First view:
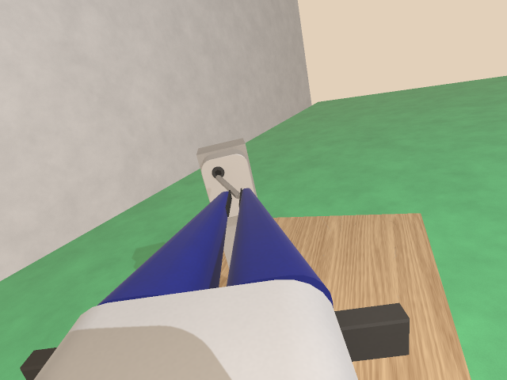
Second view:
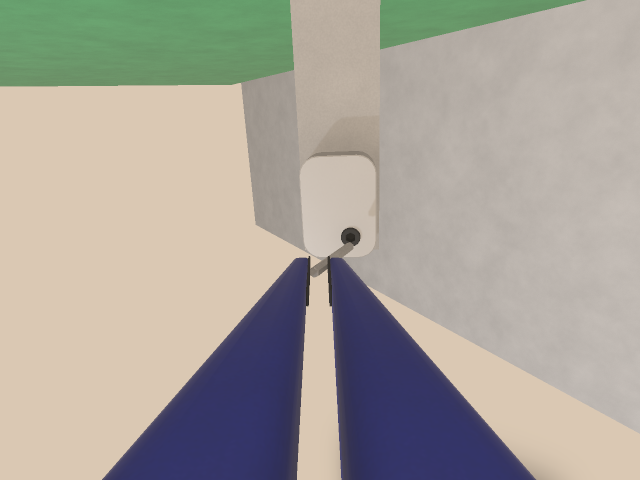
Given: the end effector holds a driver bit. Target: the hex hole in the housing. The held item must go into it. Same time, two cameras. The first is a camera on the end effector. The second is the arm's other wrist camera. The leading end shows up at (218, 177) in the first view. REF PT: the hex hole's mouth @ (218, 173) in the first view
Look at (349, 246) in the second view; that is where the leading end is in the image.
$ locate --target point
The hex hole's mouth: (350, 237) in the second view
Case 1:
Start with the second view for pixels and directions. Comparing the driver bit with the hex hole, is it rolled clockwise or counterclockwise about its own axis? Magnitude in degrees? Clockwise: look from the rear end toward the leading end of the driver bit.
Can't tell exactly from this view: probably between 24° clockwise and 5° counterclockwise. A closer look or another angle would help.
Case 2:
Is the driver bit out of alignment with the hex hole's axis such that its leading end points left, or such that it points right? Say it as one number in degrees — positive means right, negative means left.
18
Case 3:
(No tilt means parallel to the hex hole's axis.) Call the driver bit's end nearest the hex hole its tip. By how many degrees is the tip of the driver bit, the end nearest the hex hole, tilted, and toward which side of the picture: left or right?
18° to the right
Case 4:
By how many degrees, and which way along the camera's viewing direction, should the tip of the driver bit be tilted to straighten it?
3° toward the camera
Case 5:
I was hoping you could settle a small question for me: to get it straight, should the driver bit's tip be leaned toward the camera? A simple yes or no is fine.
Yes
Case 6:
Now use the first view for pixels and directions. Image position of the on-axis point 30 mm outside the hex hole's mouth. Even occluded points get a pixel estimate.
(218, 187)
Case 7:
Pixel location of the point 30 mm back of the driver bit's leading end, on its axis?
(234, 192)
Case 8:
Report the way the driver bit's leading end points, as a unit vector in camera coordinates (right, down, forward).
[-0.41, -0.33, 0.85]
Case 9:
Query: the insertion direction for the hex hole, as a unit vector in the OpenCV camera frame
[-0.11, -0.35, 0.93]
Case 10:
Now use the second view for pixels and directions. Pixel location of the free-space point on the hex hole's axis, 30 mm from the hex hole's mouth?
(348, 263)
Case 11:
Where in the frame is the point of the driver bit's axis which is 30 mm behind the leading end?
(320, 267)
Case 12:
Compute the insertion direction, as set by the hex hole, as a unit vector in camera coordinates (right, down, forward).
[0.10, -0.33, 0.94]
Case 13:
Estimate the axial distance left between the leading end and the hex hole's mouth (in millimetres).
10.6 mm
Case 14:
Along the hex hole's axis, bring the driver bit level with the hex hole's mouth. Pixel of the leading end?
(350, 238)
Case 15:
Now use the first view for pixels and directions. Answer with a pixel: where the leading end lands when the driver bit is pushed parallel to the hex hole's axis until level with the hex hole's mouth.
(218, 172)
